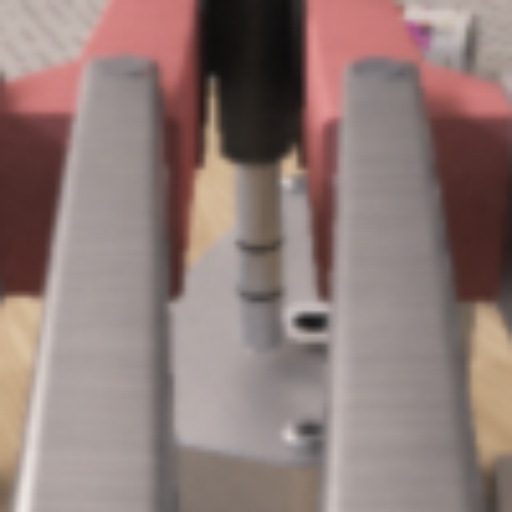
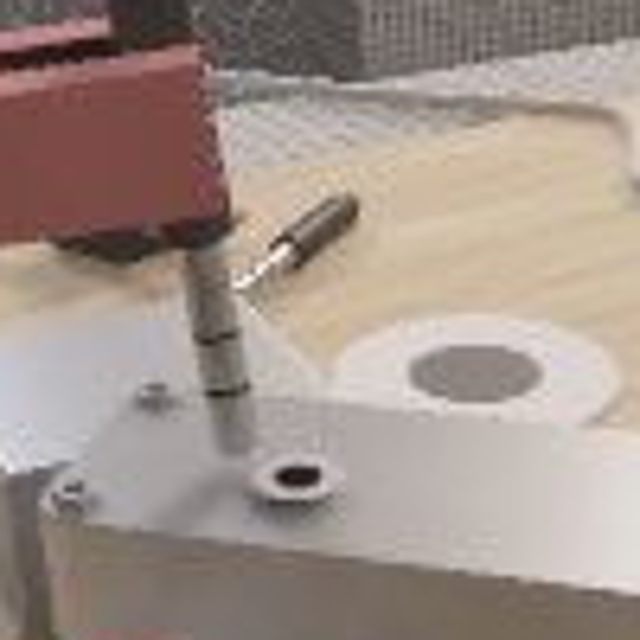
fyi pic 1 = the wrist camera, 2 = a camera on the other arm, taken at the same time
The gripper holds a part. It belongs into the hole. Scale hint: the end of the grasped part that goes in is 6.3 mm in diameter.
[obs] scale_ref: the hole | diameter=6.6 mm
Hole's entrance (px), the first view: (315, 322)
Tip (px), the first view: (262, 343)
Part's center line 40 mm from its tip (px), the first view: (253, 76)
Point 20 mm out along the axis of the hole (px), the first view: (318, 193)
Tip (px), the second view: (239, 450)
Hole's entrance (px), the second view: (298, 476)
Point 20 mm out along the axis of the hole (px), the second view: (290, 331)
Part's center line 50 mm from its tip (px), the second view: (164, 78)
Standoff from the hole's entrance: 0.4 mm
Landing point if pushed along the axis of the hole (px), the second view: (239, 453)
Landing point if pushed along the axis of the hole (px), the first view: (262, 346)
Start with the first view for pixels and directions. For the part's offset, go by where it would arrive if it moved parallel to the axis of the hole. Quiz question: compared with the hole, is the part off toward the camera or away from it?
Toward it
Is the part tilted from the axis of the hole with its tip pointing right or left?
Right
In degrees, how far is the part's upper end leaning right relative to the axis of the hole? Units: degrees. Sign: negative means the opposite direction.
-2
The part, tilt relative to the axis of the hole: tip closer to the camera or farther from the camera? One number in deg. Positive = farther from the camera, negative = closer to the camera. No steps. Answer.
6
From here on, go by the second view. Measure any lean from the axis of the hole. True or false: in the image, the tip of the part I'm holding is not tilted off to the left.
True
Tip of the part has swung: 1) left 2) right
2
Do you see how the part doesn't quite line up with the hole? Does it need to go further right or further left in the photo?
It needs to go further right.
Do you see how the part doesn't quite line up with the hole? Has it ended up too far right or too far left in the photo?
It's ended up too far left.
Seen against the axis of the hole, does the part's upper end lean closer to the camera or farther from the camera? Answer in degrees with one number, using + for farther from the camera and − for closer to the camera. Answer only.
2
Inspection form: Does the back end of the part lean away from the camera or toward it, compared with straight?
The back end leans 2° away from the camera.
